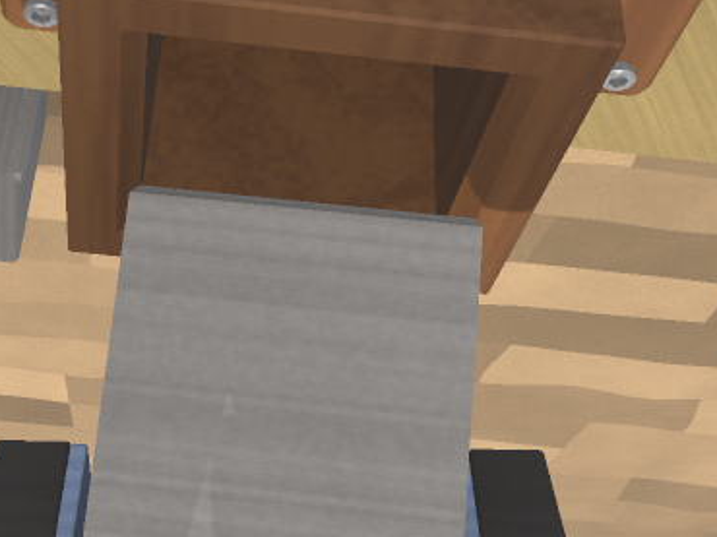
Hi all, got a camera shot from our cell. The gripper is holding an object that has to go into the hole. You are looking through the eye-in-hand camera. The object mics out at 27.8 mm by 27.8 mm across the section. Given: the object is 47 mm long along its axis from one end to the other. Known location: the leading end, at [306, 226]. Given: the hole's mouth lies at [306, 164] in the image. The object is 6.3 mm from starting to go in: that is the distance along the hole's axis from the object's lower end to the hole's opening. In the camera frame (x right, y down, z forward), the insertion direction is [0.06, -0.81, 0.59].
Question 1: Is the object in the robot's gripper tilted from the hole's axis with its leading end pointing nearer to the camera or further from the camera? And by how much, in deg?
Nearer, 21 deg
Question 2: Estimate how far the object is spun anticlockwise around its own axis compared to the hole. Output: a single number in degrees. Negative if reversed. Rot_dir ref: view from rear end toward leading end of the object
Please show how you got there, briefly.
Across its leading end, its midline runs from [159, 212] to [455, 241]
Matched to the hole, that would run from [158, 209] to [452, 244]
So it's rolled about 6° anticlockwise
Final answer: 6
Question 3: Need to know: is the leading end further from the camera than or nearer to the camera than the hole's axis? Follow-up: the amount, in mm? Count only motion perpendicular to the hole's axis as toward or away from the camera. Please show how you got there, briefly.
Leading end at [306, 226], hole at [306, 164]
Gap along the axis ≈ 6.3 mm
Pushed straight in, it lands at [309, 166]
Its miss has a component of 1.2 px further from the camera
Scale that way ≈ 5.75 px/mm
Offset = 1.2 / 5.75 = 0.2 mm
Final answer: Further, 0.2 mm
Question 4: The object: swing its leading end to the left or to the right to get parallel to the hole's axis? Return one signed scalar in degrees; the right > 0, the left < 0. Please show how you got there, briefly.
Leading end at [306, 226]
20 mm back along its center line: [283, 460]
If it were straight, that would be at [295, 447]
The difference has a component of 11.7 px to the left
At about 12.16 px/mm, that's 11.7 / 12.16 = 1.0 mm
Its rear end leans asin(1.0 / 20) = 3° that way, so its leading end points to the right
Final answer: -3
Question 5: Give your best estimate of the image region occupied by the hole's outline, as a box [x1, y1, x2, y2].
[136, 47, 514, 258]
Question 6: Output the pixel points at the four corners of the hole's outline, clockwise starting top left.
[144, 47], [514, 88], [436, 258], [136, 227]
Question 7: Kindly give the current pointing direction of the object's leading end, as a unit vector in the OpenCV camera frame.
[0.11, -0.96, 0.27]
